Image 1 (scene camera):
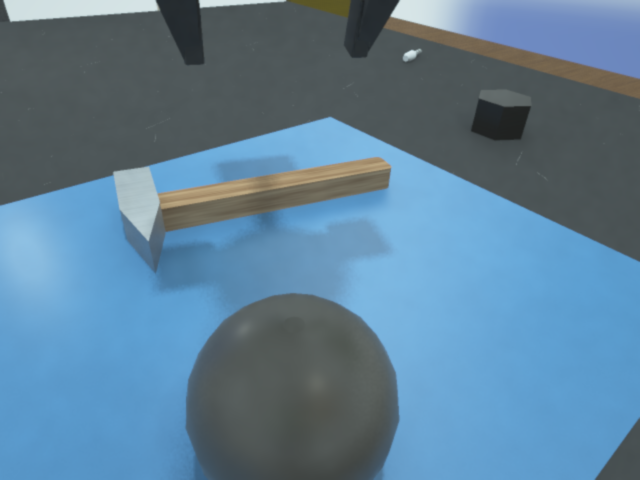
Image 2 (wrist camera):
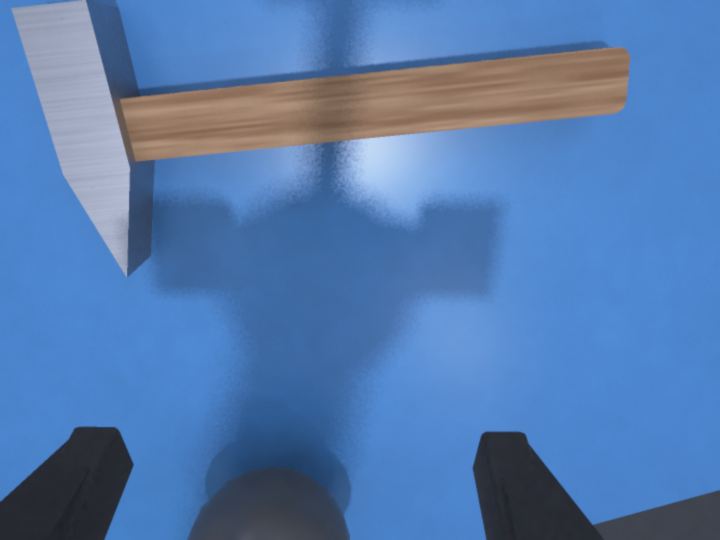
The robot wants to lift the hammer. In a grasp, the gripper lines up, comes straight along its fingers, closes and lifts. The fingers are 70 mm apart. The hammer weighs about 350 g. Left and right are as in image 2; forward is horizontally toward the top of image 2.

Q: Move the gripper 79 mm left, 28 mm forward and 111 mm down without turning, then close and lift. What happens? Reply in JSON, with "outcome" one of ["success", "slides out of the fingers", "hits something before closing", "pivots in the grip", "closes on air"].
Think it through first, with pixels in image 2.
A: Open fingertips: [29, 187] and [213, 190]
Their height above the table: 7 mm
Way in: clear.
The fingers overlap it by 19 mm from their tips.
Width at the pads: 20 mm
Once gripped, the pads press on it about 15° from head-on.
Weight: about 350 g
Center of mass: [130, 121]
The pads can hold that.
Answer: {"outcome": "success"}

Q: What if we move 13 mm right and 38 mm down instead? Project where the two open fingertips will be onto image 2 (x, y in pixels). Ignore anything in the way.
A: [235, 349] and [495, 352]
